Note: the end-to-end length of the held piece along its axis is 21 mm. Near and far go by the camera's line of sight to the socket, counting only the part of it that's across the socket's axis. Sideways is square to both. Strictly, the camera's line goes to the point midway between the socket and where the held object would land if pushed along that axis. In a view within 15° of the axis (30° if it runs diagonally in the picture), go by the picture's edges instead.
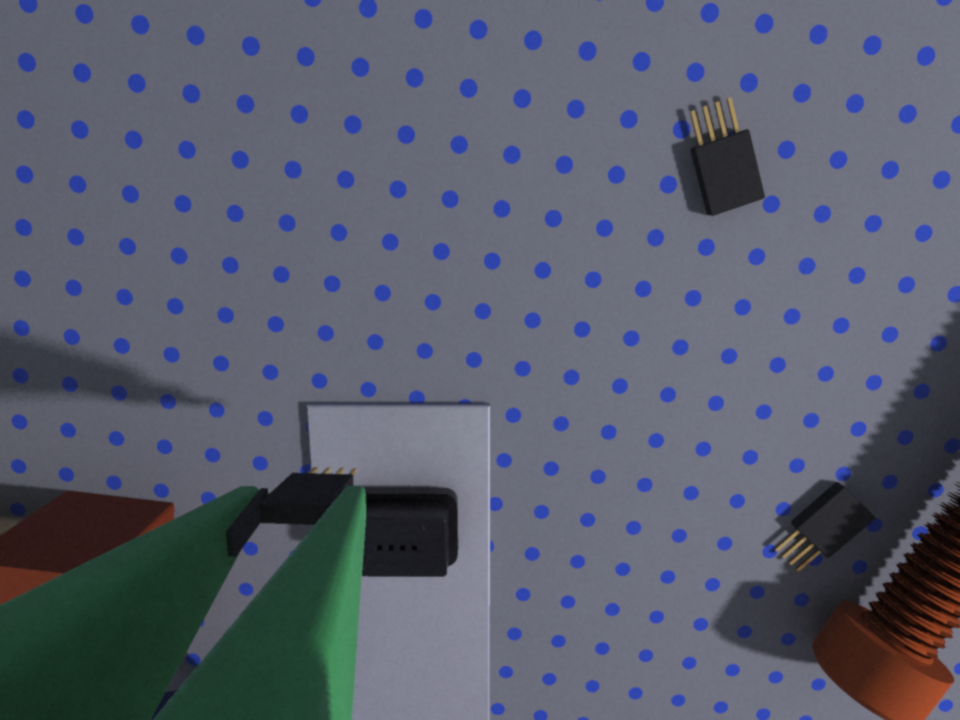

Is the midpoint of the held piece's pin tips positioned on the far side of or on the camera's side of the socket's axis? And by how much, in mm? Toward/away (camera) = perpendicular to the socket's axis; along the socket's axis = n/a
Camera's side, 18.9 mm
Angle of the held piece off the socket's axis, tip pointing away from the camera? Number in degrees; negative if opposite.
+2
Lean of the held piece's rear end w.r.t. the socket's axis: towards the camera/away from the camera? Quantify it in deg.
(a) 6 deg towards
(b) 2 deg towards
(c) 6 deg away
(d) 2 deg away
b
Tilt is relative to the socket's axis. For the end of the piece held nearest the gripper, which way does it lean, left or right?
left
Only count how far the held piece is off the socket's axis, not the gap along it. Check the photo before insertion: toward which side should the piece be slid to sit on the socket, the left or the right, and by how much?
The right, 17.3 mm
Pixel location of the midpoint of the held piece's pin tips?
[335, 469]
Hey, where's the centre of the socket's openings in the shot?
[396, 548]
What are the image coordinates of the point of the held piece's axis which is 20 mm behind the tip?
[297, 511]
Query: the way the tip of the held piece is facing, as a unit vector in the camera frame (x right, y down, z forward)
[0.08, -0.17, 0.98]
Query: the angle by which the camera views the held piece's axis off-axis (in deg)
26 deg
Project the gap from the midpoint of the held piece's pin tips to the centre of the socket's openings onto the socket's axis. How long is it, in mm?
13.2 mm
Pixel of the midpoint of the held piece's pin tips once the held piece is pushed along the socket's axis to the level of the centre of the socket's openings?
[349, 444]
